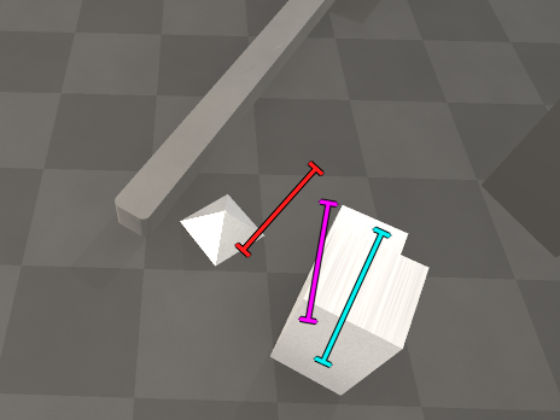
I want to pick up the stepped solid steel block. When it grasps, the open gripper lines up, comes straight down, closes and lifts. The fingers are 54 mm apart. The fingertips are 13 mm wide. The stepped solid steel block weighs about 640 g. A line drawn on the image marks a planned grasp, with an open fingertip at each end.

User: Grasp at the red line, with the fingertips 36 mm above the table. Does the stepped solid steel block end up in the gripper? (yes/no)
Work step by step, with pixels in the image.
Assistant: Open fingertips: [242, 250] and [315, 168]
Way in: clear.
Between the pads: nothing. They close 19 mm to the side of it.
Answer: no
